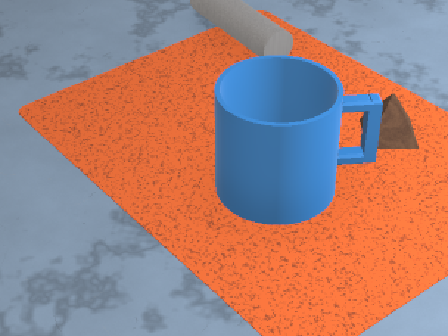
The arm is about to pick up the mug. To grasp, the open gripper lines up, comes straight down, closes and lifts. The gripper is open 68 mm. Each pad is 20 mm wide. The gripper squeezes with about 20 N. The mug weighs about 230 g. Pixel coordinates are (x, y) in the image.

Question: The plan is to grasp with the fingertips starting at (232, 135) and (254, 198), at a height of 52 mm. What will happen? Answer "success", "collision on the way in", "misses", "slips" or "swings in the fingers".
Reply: collision on the way in
